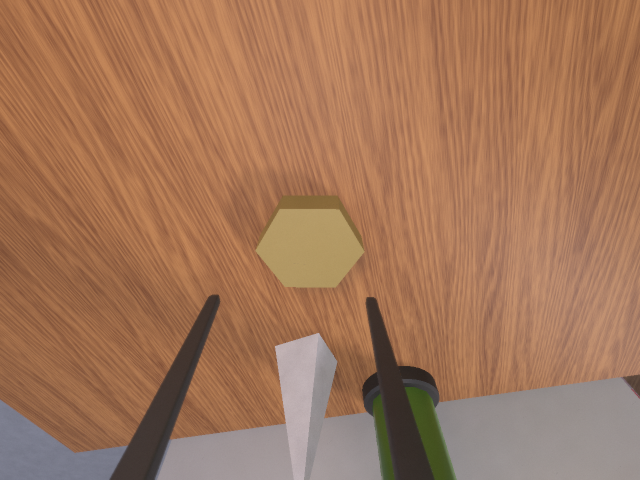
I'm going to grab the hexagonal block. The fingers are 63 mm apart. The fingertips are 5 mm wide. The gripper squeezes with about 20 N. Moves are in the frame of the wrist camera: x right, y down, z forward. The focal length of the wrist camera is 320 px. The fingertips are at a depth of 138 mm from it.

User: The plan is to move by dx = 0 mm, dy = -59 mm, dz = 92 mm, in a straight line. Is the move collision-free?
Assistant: Yes

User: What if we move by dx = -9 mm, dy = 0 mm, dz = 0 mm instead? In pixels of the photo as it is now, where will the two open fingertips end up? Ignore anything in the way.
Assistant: (199, 298) and (345, 300)

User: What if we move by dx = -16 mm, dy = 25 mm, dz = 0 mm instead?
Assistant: (182, 355) and (328, 357)

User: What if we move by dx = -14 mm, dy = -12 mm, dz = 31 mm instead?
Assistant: (210, 264) and (330, 266)

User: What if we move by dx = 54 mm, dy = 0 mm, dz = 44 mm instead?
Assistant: (339, 284) and (450, 285)
